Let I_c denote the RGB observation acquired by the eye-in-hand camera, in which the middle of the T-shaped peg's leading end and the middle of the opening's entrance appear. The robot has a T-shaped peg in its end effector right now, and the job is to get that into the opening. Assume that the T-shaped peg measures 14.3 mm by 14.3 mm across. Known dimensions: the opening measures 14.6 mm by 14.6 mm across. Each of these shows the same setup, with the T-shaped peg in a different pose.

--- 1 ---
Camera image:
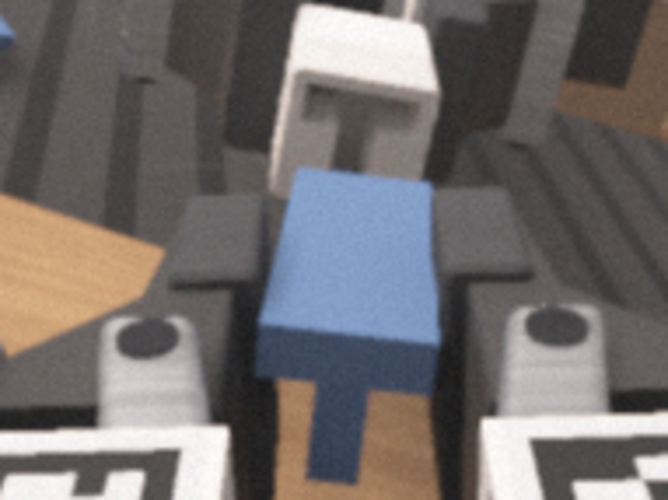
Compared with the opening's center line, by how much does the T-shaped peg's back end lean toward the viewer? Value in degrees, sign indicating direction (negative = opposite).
4

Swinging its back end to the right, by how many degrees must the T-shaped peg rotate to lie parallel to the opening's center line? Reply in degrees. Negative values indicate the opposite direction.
3

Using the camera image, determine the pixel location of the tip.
(356, 235)

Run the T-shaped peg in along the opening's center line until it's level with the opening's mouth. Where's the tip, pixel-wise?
(353, 145)

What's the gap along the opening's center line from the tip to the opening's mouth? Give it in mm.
23.8 mm

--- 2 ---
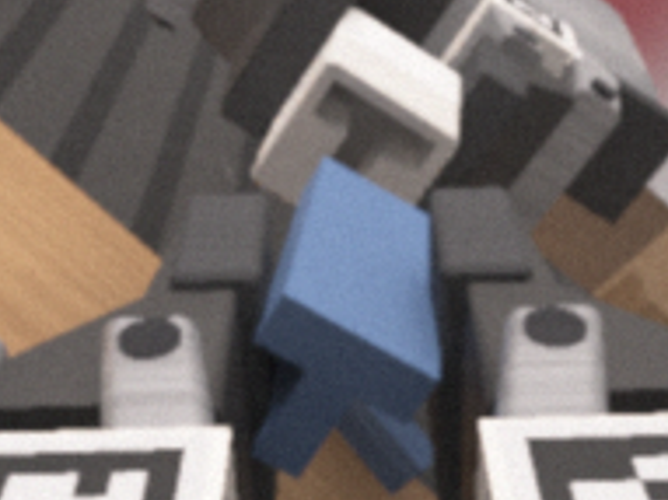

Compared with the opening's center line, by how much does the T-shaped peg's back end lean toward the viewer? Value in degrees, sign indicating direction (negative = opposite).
3

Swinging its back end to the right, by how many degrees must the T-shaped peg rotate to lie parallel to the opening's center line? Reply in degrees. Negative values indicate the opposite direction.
-1

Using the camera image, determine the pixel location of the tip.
(348, 241)

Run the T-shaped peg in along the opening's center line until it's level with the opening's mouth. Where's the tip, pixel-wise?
(361, 186)

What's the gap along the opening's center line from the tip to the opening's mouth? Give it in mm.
15.7 mm

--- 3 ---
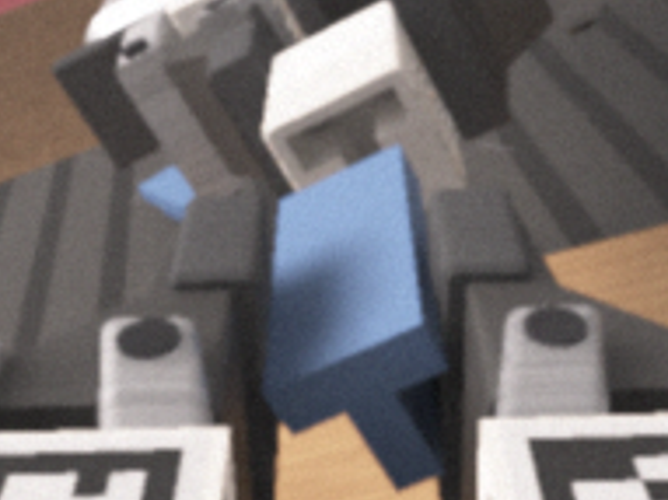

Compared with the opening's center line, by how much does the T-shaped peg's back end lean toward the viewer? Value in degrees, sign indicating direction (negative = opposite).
0

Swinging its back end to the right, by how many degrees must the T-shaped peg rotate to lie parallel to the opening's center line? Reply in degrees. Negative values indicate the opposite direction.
0

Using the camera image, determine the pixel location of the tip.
(369, 224)

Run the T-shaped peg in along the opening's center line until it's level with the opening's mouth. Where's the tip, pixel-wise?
(366, 162)

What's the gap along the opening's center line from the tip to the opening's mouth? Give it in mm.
15.8 mm

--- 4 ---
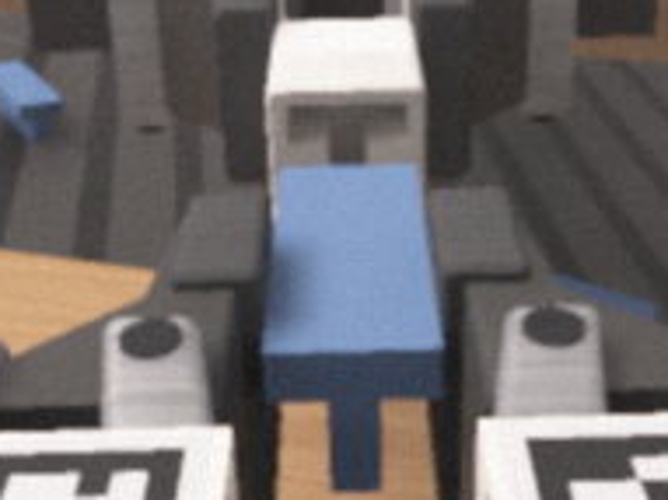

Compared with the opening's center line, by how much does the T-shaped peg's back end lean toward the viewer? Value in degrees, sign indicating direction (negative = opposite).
0

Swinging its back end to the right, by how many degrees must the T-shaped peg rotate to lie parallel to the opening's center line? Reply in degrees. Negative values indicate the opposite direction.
0

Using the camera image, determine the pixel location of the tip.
(349, 225)

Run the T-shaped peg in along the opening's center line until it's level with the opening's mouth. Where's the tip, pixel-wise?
(347, 159)

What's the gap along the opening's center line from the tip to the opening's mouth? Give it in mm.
16.7 mm

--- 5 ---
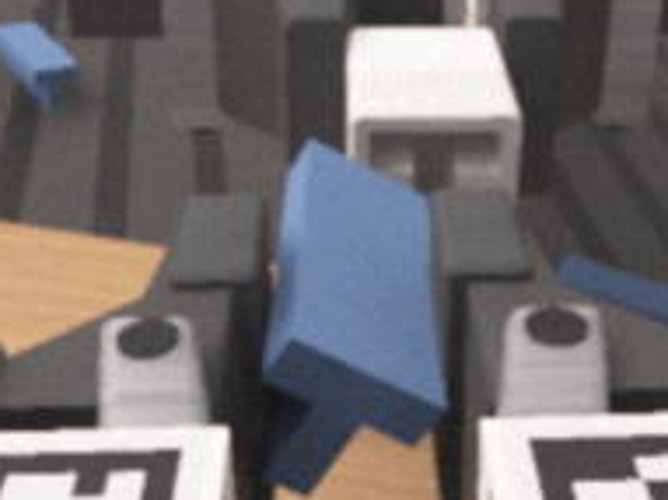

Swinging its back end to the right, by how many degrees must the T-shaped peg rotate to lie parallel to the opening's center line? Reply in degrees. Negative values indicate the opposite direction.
2

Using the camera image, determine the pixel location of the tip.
(337, 219)

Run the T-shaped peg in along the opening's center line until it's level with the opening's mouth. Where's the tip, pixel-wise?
(336, 190)

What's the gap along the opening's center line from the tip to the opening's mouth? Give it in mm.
6.2 mm

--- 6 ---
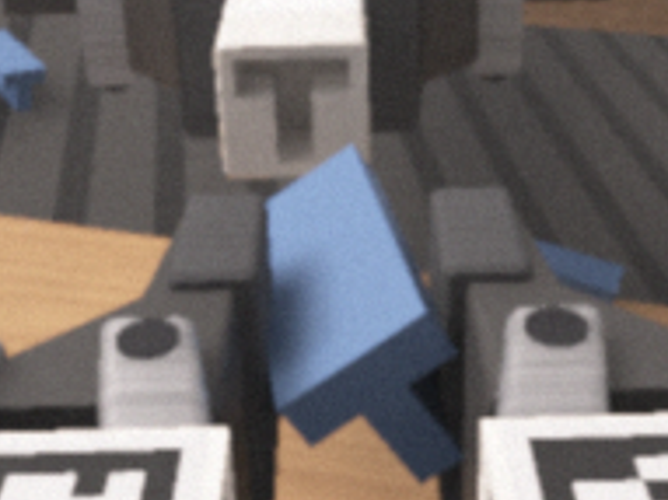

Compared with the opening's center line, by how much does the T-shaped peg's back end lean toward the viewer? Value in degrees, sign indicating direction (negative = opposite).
3

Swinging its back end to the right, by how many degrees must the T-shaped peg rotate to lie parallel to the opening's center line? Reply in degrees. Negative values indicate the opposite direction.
-9

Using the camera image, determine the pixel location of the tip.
(333, 228)

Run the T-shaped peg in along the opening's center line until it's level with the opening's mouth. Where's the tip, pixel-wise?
(333, 129)

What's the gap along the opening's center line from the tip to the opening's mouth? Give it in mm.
25.4 mm

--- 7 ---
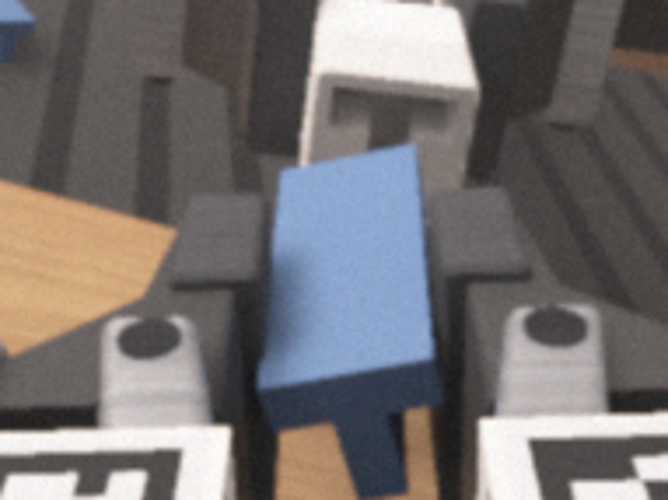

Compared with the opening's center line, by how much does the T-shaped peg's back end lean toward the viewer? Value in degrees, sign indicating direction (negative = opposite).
-3

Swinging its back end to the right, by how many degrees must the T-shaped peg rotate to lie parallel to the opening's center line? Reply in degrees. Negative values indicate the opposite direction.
1

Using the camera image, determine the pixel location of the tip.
(362, 213)

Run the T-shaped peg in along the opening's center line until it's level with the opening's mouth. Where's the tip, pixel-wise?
(361, 160)

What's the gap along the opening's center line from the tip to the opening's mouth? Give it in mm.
12.2 mm

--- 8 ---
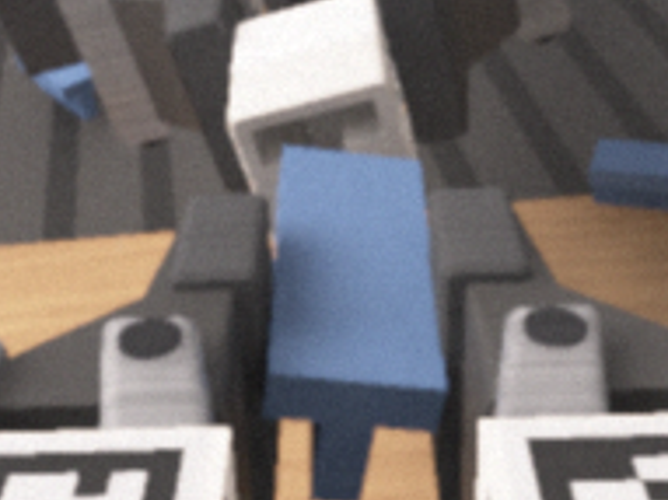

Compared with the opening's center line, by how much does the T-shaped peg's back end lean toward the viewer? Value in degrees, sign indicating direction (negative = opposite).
0

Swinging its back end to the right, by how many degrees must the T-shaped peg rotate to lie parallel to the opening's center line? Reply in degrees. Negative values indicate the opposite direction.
2

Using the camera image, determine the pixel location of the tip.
(342, 208)

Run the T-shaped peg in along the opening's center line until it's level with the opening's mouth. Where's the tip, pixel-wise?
(339, 155)

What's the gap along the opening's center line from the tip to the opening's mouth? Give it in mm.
10.8 mm
